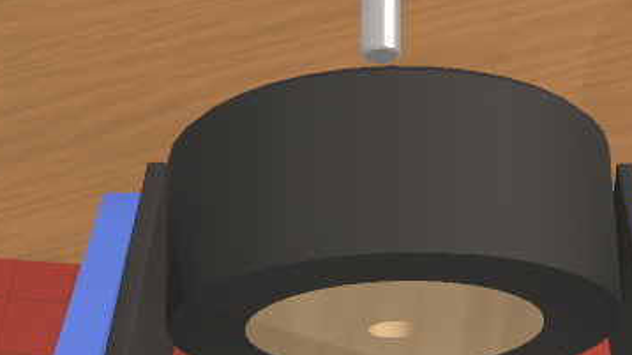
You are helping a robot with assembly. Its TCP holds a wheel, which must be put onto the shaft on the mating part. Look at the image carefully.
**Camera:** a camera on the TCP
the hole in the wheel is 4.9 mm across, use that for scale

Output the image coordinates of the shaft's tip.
[380, 56]
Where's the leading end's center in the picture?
[389, 160]
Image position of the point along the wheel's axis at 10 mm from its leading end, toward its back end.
[392, 261]
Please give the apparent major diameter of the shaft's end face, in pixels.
39 px
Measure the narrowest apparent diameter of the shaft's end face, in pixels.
16 px
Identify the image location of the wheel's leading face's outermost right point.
[606, 154]
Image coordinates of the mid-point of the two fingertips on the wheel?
[392, 236]
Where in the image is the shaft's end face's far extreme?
[380, 64]
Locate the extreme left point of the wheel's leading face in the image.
[169, 165]
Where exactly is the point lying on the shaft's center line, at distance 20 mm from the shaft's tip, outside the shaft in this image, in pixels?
[379, 254]
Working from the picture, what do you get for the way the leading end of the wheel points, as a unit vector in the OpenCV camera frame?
[-0.04, -0.95, 0.30]
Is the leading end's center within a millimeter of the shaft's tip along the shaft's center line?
no
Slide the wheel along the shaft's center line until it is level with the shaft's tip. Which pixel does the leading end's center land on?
[389, 44]
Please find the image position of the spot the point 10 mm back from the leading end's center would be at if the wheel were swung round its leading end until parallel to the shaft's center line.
[389, 263]
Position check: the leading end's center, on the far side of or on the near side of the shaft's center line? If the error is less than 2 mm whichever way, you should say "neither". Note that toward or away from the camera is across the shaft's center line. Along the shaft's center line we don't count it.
near side
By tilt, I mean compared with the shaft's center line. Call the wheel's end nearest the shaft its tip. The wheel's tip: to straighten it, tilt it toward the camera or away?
Toward, by 3°.
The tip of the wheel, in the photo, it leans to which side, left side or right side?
left
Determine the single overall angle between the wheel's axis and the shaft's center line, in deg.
4°
